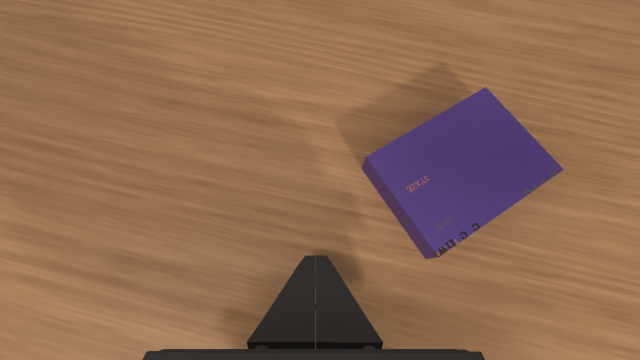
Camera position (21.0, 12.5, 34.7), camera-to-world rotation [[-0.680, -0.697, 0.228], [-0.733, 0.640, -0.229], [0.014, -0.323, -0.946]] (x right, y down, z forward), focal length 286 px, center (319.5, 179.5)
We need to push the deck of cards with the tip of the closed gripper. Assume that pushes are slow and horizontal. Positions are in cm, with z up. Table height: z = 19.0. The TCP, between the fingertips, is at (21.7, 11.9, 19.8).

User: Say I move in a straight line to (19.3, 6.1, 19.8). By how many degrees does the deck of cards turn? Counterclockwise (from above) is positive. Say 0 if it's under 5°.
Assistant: 9

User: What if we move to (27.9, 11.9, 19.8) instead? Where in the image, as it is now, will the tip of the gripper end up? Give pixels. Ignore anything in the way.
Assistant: (241, 173)

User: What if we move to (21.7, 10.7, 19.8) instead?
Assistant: (332, 242)
